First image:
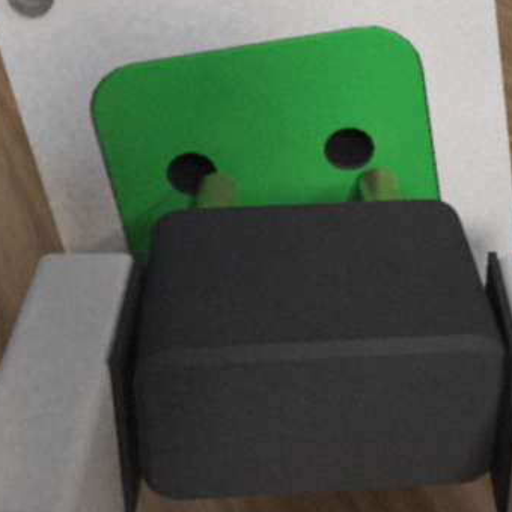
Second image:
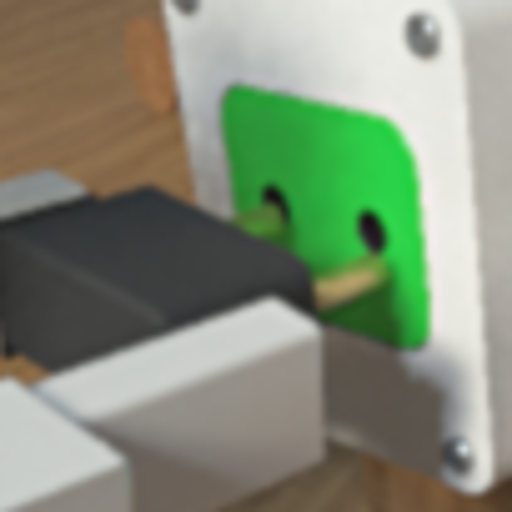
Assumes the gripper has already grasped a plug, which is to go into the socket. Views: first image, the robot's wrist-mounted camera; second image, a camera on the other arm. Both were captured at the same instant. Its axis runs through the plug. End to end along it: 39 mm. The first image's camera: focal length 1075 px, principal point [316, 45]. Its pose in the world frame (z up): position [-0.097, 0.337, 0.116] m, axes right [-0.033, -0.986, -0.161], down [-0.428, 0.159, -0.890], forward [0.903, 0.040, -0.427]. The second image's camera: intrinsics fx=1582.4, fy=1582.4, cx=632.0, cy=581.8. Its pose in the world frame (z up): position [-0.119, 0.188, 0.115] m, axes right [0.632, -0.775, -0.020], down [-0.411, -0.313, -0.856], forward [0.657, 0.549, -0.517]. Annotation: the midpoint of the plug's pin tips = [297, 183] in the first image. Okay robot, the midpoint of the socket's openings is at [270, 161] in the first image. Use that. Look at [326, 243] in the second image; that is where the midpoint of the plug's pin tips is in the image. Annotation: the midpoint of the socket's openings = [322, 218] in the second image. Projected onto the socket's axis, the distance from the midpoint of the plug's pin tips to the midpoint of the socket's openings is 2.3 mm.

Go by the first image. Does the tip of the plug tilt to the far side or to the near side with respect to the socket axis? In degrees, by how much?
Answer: 1° to the far side
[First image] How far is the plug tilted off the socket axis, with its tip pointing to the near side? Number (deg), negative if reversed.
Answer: -1
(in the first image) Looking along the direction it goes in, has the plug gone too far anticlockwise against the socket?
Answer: No
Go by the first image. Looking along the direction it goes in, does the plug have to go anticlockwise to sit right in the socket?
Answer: Yes
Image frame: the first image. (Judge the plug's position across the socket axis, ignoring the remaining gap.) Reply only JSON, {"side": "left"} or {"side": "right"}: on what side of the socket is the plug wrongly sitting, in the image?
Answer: {"side": "right"}
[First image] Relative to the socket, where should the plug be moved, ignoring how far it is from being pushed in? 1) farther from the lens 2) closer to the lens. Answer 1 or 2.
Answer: 2
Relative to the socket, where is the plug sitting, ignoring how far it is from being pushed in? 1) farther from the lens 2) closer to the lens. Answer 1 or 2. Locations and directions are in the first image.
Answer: 1
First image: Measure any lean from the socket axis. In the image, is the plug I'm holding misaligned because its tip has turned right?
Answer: No
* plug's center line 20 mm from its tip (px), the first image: [308, 289]
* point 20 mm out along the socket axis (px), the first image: [269, 264]
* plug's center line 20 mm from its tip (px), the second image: [206, 288]
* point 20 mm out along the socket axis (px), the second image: [199, 260]
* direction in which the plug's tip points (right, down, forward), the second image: [0.60, -0.42, 0.68]
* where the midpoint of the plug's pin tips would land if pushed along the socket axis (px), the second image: [339, 238]
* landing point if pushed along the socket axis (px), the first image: [297, 173]
